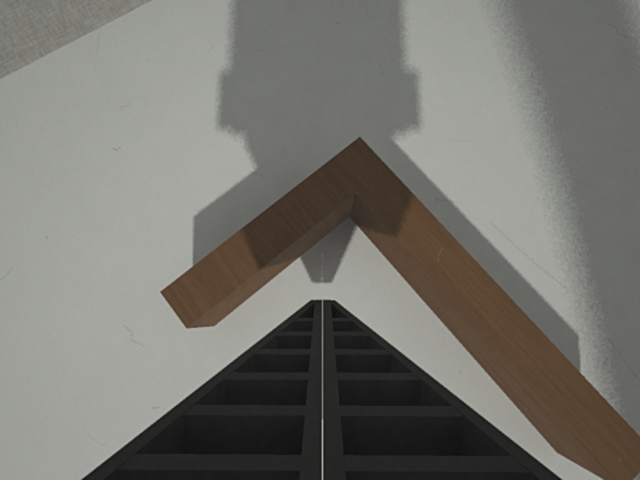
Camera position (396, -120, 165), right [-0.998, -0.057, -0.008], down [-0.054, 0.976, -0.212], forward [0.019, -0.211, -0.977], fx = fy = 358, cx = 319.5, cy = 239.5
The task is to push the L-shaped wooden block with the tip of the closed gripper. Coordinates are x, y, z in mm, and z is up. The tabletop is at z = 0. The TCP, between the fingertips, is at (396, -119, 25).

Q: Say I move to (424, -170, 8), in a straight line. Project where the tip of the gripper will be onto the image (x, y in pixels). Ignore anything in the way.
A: (267, 203)

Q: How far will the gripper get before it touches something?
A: About 22 mm

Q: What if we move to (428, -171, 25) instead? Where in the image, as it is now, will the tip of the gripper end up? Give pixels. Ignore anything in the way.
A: (251, 187)

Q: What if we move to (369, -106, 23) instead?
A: (391, 359)
